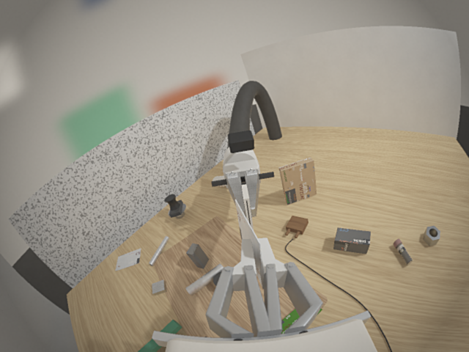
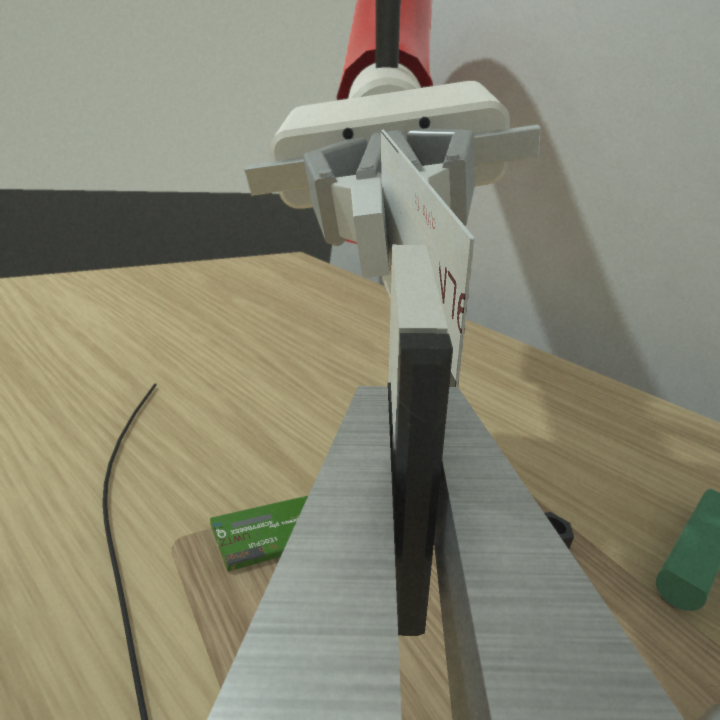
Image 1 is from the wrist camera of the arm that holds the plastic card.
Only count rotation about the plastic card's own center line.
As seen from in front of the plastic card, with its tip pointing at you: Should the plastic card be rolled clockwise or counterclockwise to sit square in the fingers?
counterclockwise
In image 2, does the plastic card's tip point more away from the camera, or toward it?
toward
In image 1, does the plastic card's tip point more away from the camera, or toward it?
away
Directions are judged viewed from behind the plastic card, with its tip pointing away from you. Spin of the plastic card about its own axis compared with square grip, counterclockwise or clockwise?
counterclockwise
